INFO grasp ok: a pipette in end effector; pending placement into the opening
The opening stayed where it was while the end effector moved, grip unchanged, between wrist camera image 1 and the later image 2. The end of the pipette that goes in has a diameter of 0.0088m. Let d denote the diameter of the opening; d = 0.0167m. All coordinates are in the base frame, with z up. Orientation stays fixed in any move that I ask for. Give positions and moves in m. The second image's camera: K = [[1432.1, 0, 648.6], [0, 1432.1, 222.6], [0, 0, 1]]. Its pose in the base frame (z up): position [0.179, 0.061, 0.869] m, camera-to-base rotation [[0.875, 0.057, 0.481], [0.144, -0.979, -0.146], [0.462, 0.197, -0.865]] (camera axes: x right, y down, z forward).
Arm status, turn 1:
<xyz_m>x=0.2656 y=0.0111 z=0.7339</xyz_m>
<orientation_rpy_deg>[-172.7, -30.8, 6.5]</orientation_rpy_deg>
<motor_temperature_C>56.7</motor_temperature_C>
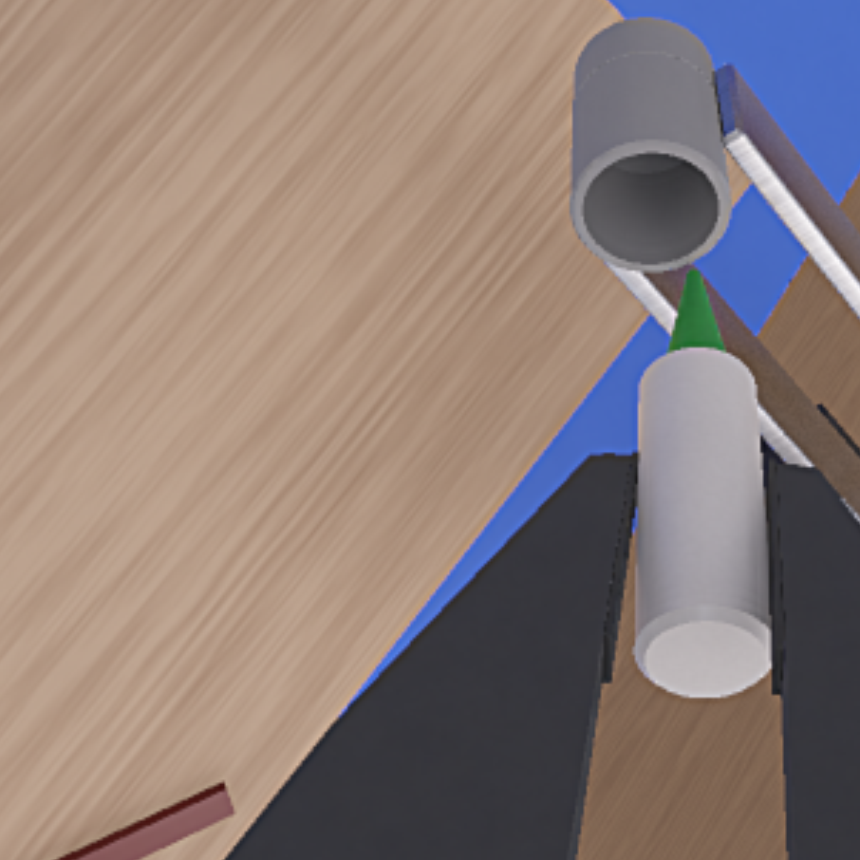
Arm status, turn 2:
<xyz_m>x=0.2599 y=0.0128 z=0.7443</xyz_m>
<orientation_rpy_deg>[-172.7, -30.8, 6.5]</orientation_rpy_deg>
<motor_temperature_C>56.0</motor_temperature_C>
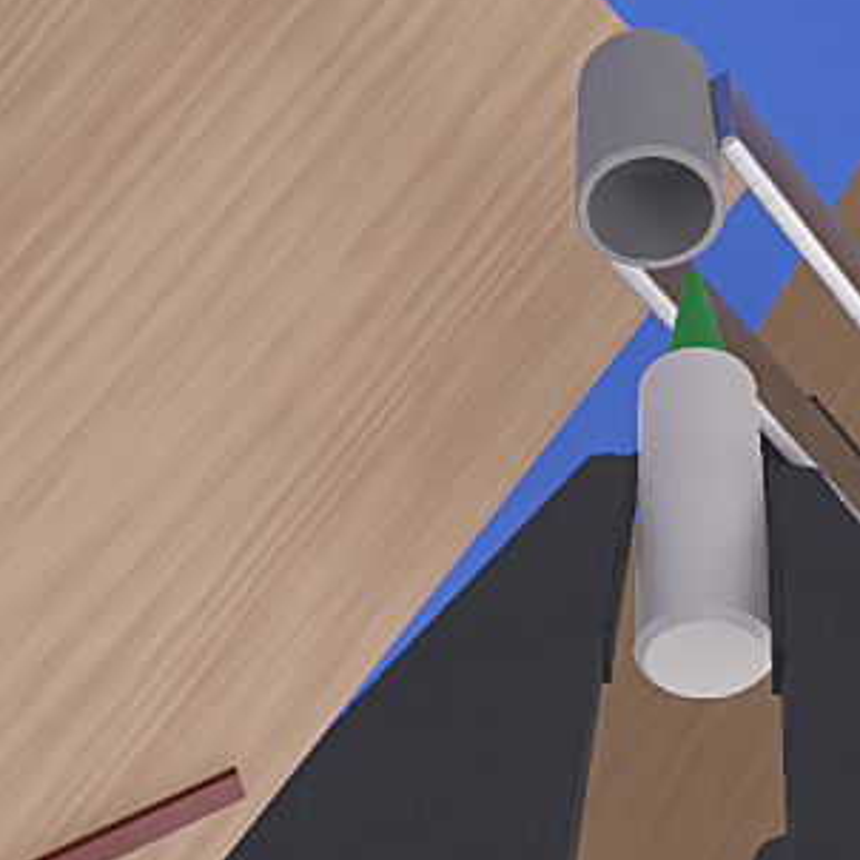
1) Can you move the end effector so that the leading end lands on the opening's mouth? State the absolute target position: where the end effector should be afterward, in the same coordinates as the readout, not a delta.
x=0.2577 y=0.0192 z=0.7349
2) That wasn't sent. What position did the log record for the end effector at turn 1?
x=0.2656 y=0.0111 z=0.7339
